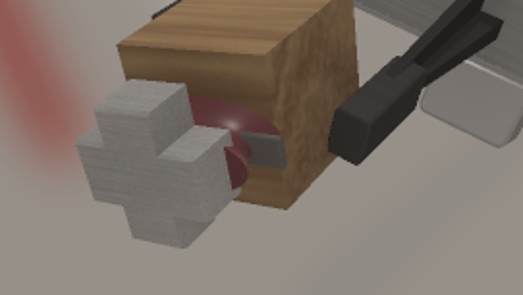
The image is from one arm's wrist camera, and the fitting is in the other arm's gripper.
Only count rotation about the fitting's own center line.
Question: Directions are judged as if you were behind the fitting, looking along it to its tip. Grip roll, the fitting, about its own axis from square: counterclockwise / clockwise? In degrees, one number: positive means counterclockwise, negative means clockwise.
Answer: -20
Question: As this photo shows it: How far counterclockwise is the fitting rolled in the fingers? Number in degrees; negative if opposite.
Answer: 20
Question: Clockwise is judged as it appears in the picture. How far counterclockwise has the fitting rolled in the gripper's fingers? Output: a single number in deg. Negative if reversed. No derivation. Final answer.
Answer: 20
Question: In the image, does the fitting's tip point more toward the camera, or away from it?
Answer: Toward
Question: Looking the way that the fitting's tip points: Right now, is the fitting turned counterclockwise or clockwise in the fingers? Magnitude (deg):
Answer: Clockwise, 20 degrees
